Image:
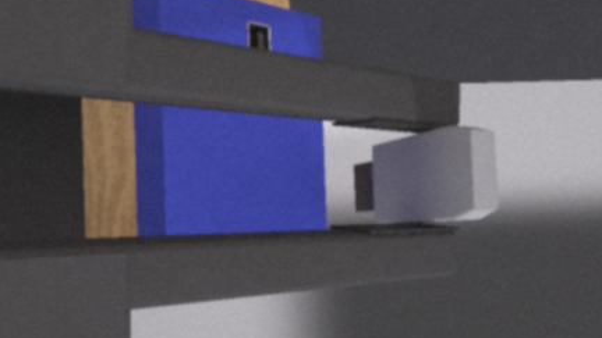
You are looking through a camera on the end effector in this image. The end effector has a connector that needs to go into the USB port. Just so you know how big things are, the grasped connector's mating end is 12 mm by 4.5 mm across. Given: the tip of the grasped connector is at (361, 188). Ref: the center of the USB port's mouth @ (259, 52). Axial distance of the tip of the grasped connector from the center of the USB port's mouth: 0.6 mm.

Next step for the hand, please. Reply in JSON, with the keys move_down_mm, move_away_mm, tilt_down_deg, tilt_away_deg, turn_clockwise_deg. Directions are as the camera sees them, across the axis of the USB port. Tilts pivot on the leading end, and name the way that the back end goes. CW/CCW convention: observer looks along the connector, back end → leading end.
{"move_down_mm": -36.0, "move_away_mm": -18.9, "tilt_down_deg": 3, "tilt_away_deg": 12, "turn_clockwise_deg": 0}

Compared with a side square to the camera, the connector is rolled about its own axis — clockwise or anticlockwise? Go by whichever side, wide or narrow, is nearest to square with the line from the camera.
Clockwise

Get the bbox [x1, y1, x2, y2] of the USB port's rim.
[248, 22, 270, 82]

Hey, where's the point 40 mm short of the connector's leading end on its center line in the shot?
(455, 174)

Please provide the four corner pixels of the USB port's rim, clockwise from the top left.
(248, 22), (268, 27), (270, 82), (250, 78)

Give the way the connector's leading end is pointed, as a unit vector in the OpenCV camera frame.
[-0.61, 0.05, 0.79]

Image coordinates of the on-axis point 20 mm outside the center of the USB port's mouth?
(314, 32)

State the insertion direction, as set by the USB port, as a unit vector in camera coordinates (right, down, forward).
[-0.76, 0.04, 0.64]

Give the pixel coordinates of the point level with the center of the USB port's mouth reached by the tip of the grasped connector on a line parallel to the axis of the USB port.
(360, 188)
